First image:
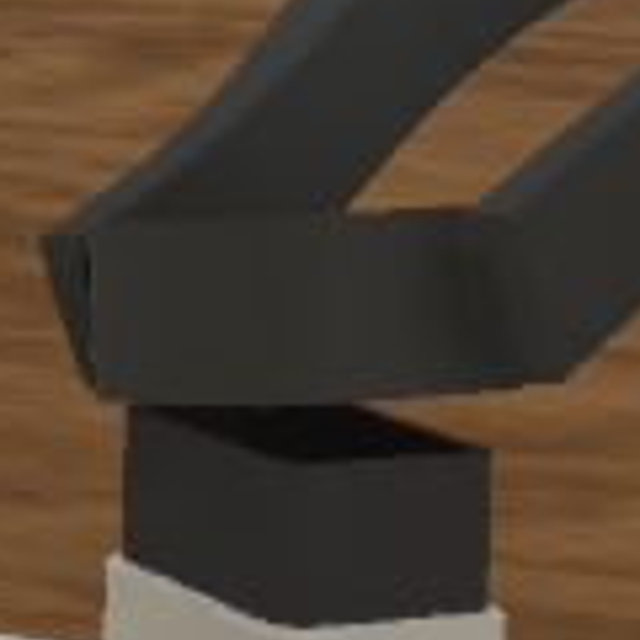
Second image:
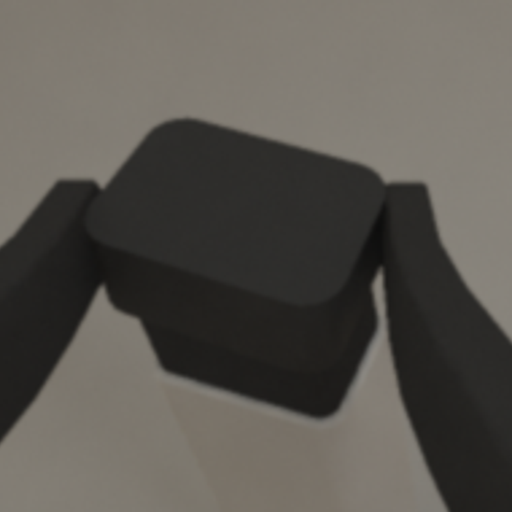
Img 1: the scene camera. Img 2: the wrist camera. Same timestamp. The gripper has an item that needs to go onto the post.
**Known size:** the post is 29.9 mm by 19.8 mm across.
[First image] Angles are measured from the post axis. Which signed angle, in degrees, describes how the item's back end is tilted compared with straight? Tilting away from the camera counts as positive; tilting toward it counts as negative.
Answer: +7.5°
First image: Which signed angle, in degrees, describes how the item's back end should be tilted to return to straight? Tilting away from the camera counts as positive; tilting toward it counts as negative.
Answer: -7.5°
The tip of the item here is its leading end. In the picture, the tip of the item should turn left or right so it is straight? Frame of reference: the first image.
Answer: left
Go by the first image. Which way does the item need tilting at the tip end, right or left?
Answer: Left
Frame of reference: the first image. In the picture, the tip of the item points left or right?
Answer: right
